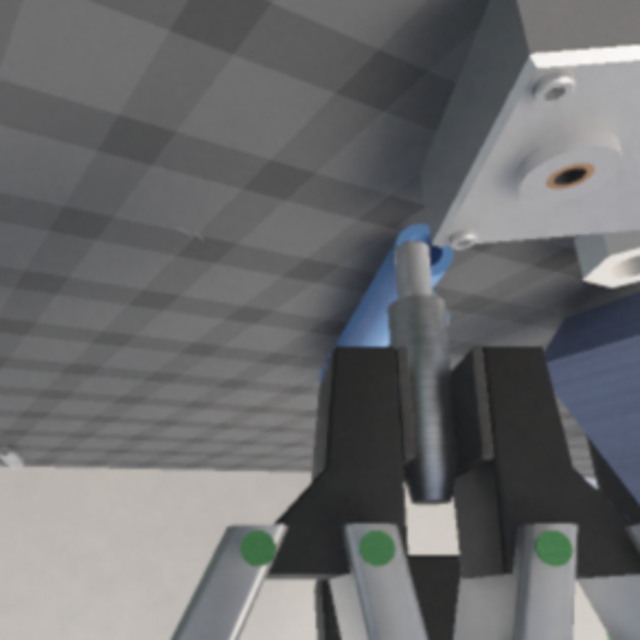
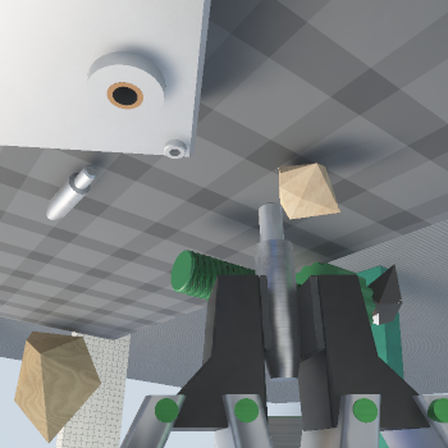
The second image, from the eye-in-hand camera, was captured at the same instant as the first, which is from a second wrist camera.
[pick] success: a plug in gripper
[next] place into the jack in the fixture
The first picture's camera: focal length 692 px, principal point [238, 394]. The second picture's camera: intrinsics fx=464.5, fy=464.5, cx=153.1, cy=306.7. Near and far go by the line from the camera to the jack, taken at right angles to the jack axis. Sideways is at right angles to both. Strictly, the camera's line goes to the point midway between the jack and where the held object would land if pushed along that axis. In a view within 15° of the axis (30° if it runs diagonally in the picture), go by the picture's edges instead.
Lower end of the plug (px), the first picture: [410, 245]
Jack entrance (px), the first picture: [570, 176]
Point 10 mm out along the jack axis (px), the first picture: [581, 222]
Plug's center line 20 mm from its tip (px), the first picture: [419, 359]
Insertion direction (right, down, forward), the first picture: [-0.08, -0.96, 0.28]
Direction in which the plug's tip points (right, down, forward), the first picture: [0.00, -0.96, 0.29]
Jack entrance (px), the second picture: [125, 96]
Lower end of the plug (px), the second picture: [269, 205]
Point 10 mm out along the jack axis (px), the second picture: [120, 131]
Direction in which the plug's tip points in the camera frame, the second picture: [0.00, -0.96, 0.29]
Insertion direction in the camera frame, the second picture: [0.08, -0.95, 0.30]
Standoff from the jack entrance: 18.7 mm
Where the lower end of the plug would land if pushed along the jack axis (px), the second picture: [270, 141]
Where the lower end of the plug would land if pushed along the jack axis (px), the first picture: [394, 149]

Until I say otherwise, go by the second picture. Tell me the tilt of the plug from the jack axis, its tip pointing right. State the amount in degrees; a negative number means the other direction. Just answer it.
-4.7

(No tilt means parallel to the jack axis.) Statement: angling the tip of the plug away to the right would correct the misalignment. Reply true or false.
true

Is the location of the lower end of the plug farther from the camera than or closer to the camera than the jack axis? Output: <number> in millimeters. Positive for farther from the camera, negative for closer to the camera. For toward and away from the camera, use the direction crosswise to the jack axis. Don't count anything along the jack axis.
14.7

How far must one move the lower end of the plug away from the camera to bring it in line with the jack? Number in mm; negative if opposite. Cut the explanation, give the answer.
-14.7

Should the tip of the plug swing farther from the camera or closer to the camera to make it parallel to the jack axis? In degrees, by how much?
0.9° farther

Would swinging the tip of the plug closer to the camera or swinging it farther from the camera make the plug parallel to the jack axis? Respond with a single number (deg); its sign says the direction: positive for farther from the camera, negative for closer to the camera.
0.9
